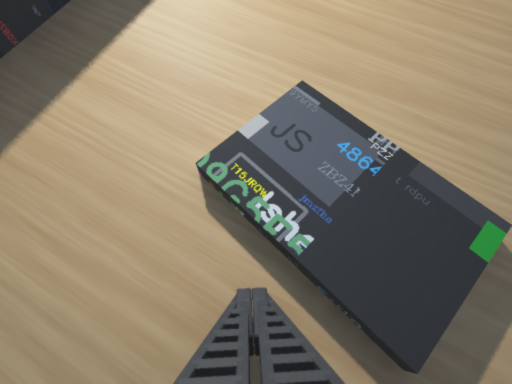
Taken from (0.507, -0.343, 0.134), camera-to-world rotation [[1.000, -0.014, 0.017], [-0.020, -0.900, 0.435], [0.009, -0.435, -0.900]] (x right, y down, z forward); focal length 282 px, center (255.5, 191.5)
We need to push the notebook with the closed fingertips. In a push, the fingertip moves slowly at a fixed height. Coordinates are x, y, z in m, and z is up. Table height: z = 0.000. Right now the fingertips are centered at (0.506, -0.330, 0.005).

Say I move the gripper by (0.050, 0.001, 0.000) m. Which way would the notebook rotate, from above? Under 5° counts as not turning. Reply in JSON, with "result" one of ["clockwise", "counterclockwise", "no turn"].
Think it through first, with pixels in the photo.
The push goes from (251, 295) to (365, 292).
In the photo, it goes mostly right.
The center of mass is at (343, 197).
The push's line passes below the center of mass.
Pushing right, below the center of mass, turns it counterclockwise.
Answer: {"result": "counterclockwise"}

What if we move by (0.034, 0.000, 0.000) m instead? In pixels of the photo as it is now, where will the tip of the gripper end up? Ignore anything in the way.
(330, 294)
